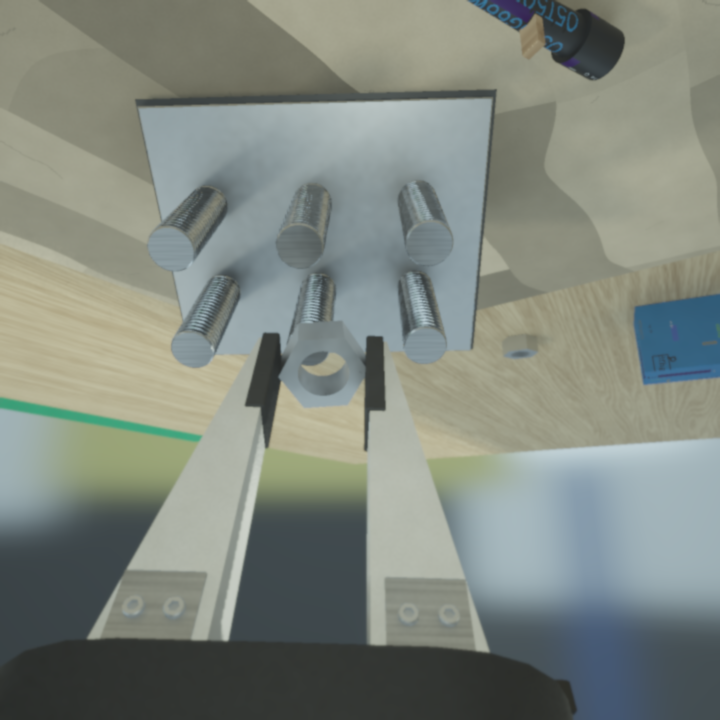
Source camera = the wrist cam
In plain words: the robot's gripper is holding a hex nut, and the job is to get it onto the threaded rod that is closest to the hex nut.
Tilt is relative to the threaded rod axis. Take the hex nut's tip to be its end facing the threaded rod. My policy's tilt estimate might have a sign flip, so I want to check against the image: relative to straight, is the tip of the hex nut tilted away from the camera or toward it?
The tip is tilted away from the camera.

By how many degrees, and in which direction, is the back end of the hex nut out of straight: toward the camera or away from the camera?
4°, toward the camera

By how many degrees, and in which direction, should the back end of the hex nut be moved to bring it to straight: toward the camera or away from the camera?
4°, away from the camera

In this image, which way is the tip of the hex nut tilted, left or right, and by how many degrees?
Left, 5 degrees

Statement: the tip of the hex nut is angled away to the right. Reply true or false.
false

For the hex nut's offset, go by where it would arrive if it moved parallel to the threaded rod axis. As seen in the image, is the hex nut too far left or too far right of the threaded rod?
Too far right

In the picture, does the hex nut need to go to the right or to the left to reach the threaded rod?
It needs to go to the left.

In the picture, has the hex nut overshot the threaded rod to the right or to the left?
It has overshot to the right.
